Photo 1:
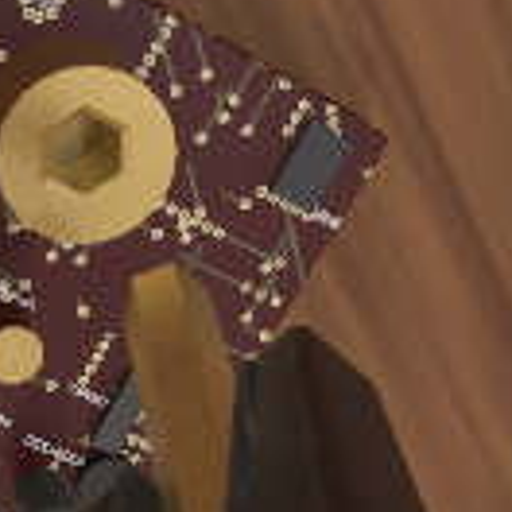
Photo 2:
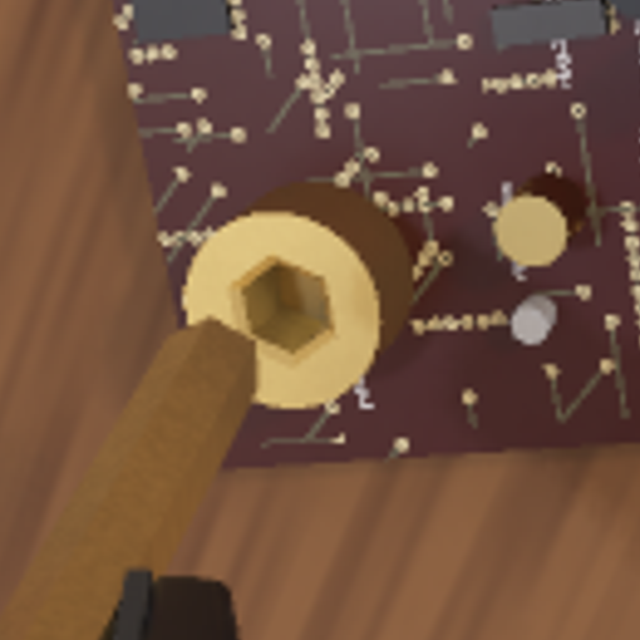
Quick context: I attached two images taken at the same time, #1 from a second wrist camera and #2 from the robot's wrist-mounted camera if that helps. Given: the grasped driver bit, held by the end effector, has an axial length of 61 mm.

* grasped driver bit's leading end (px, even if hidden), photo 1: x=165, y=302
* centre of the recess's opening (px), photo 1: x=87, y=157
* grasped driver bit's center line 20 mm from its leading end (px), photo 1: x=191, y=404
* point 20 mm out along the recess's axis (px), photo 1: x=141, y=233
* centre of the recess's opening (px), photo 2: x=281, y=311
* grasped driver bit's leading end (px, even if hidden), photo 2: x=215, y=359
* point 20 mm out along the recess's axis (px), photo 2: x=192, y=395
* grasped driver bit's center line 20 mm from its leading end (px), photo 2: x=137, y=500
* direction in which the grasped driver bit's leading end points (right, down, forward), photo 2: [0.13, -0.42, 0.90]
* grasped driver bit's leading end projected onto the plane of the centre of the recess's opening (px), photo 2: x=316, y=265
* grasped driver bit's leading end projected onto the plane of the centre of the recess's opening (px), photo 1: x=101, y=208
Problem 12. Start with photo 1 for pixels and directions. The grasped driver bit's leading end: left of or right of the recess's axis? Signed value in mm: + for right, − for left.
1.1
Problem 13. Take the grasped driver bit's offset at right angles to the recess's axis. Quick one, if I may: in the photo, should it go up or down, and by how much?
Up, 5.1 mm
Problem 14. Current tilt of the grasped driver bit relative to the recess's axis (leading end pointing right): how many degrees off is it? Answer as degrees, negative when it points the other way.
9
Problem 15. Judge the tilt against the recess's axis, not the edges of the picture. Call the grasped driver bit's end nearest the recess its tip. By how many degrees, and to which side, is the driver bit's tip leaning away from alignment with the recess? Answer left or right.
9 degrees, right
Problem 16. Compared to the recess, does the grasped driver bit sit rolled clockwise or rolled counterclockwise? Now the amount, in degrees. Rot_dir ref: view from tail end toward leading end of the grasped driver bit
clockwise, 10 degrees
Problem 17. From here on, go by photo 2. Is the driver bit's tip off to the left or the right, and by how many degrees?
The left, 6°
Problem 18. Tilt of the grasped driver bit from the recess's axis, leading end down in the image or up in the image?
up
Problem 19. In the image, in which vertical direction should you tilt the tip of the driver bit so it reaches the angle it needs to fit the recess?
Down
